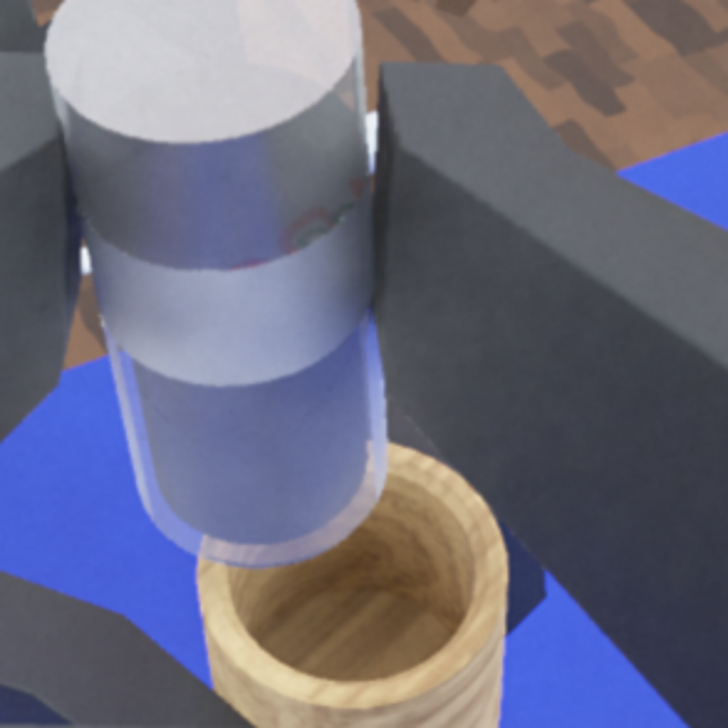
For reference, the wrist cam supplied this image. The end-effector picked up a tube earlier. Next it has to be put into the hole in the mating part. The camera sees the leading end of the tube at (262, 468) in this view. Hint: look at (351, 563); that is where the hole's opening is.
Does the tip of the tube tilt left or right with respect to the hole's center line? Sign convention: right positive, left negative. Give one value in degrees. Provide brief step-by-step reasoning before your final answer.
Tip at (262, 468)
30 mm back along its center line: (227, 212)
If it were straight, that would be at (237, 218)
The difference has a component of 10.0 px left
At about 14.15 px/mm, that's 10.0 / 14.15 = 0.7 mm
Its tail end leans asin(0.7 / 30) = 1° that way, so its tip points right
=> 1

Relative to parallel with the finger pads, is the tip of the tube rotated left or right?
right

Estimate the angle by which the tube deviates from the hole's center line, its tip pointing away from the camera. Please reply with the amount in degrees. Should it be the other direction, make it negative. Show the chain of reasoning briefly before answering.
If it were straight, the tube would be seen about 36° from end-on
It's seen about 37° from end-on
Its tail end leans 37 - 36 = 1° farther from the camera, so its tip points closer to the camera
=> -1

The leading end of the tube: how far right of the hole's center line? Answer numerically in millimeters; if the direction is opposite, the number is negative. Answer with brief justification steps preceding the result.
Tip at (262, 468), hole at (351, 563)
Gap along the axis ≈ 10.5 mm
Pushed straight in, it lands at (270, 540)
Its miss has a component of 79.0 px left
Scale that way ≈ 11.78 px/mm
Offset = 79.0 / 11.78 = 6.7 mm
=> -6.7

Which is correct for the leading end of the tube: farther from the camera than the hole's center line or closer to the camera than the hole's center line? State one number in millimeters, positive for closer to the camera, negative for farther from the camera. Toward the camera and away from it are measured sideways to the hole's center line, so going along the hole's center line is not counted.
-2.9
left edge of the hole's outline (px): (226, 572)
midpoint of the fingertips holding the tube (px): (227, 172)
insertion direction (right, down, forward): [0.07, 0.70, 0.71]
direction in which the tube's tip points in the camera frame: [0.09, 0.72, 0.69]
